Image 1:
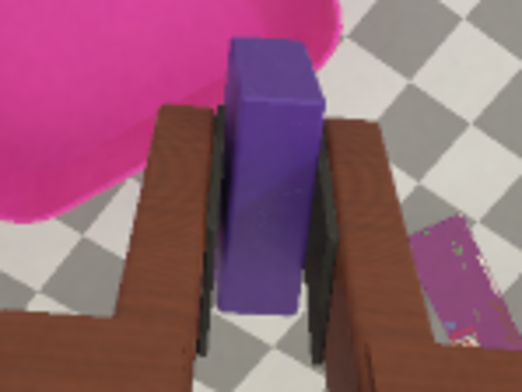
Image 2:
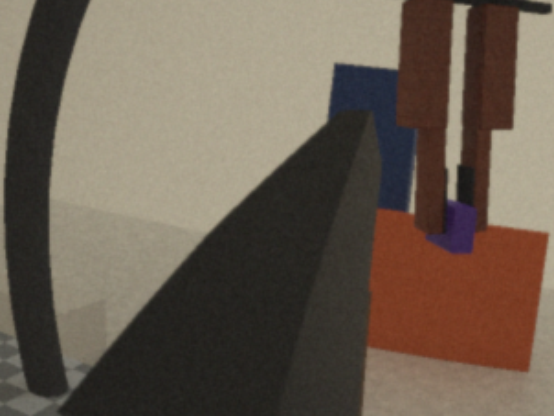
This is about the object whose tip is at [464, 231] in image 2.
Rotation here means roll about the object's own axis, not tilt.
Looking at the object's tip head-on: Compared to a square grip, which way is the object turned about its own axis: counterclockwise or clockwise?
clockwise
